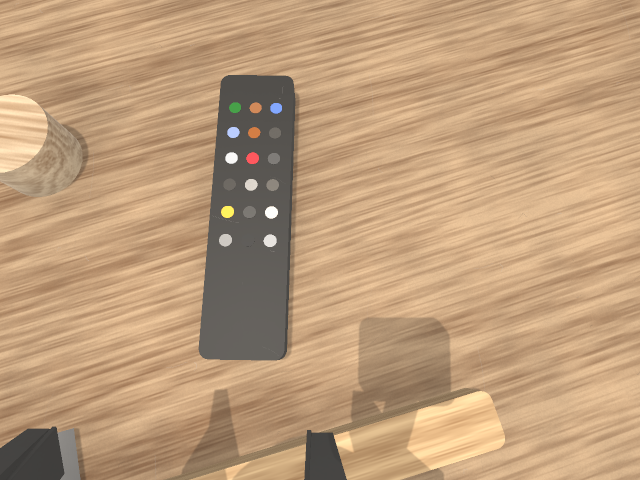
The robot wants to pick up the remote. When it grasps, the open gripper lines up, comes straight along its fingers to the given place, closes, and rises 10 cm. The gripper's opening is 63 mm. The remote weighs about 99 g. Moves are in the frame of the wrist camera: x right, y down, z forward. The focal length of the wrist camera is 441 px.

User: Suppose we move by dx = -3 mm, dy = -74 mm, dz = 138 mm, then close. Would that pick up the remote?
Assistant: Yes.
